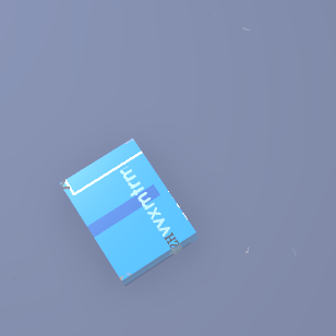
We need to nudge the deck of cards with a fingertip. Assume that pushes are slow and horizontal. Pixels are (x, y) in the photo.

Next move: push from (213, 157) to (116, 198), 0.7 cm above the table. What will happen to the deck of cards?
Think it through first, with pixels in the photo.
In the photo, it goes mostly left.
The center of mass is at (129, 211).
The push's line passes above the center of mass.
Pushing left, above the center of mass, turns it counterclockwise.
Answer: It slides, and turns counterclockwise by about 35° (seen from above).
